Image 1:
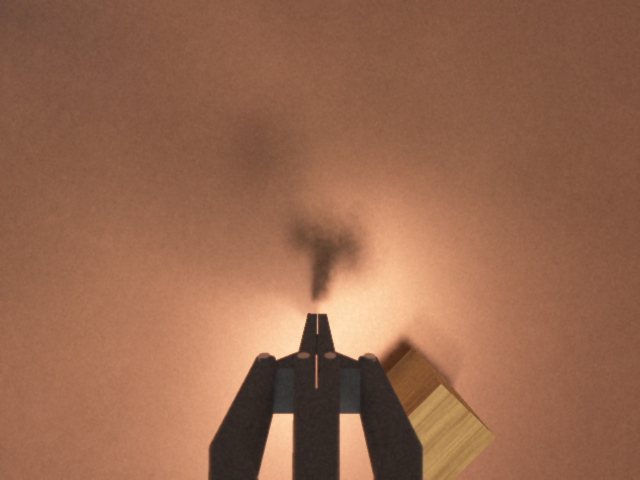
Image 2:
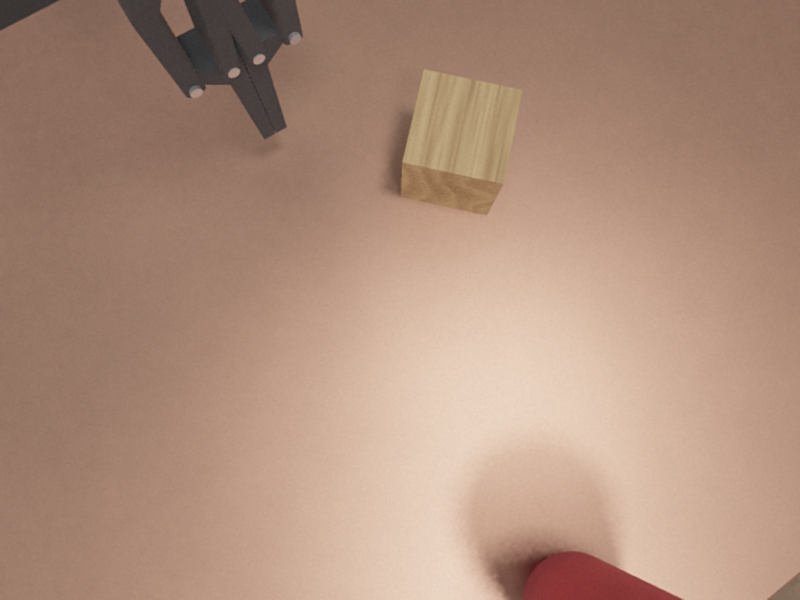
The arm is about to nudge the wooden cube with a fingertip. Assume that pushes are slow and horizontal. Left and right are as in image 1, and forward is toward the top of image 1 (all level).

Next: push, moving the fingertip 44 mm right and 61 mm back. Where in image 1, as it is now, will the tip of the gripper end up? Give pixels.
(387, 421)

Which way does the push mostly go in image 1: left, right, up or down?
down

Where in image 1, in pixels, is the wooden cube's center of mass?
(424, 410)

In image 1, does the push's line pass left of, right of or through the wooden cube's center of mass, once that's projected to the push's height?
Left of it

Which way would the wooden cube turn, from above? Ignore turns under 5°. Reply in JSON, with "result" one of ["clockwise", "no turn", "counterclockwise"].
{"result": "counterclockwise"}
